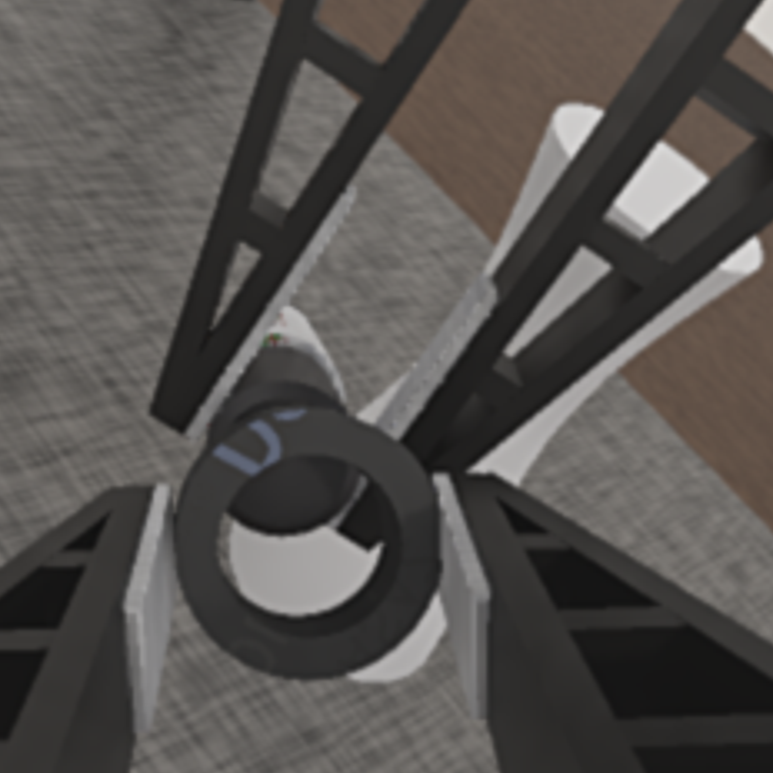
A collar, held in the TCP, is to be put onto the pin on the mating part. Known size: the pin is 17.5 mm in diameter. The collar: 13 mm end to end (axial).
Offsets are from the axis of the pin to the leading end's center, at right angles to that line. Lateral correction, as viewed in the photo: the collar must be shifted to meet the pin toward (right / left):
Left
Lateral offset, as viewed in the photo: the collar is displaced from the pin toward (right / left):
Right
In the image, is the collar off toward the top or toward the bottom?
Bottom
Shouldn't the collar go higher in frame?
Yes
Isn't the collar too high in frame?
No
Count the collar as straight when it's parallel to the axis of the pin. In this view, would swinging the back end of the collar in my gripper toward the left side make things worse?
No
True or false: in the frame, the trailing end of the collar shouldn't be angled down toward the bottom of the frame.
False
